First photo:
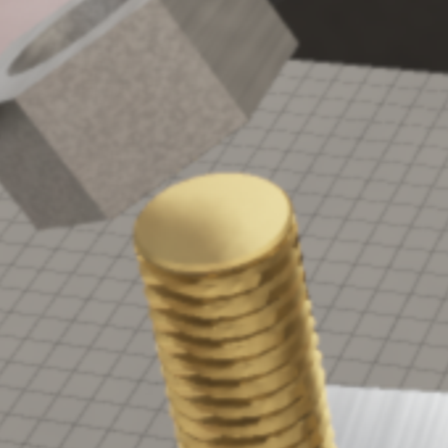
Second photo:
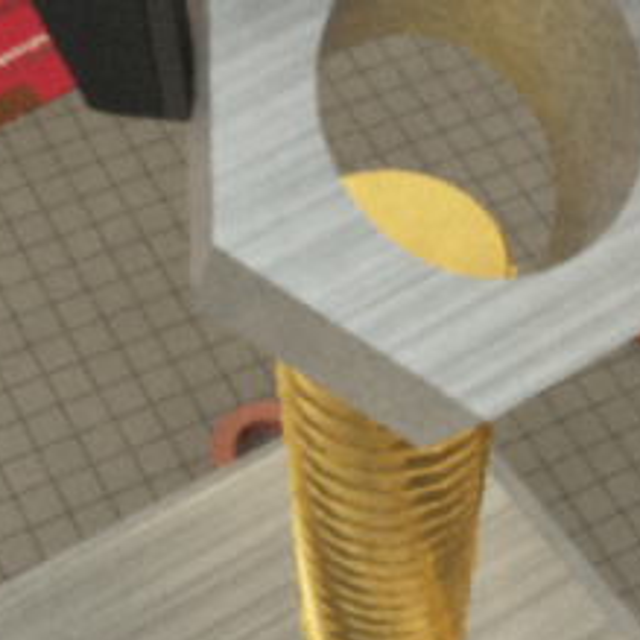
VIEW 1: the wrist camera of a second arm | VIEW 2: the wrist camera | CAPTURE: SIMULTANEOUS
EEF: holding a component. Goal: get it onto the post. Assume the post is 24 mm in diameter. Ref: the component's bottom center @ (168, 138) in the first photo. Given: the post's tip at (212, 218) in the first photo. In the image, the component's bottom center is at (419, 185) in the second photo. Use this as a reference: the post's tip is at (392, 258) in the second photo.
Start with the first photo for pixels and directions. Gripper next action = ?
Swing the component's tail end 25 degrees to the right and 18 degrees toward the viewer, pivoting on its bottom. Shift the component 3.8 mm to the right and 2.1 mm toward the viewer. Then slide it straight on.
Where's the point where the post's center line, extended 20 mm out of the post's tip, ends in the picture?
(188, 99)
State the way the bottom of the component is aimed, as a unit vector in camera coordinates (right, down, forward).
[0.55, 0.76, 0.34]
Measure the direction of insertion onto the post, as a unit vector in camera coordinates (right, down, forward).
[0.10, 0.79, 0.60]
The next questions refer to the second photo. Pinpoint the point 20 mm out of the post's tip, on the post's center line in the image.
(396, 85)
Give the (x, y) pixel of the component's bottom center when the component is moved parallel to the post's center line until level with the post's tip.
(414, 290)
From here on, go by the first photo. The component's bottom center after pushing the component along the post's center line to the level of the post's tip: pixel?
(184, 214)
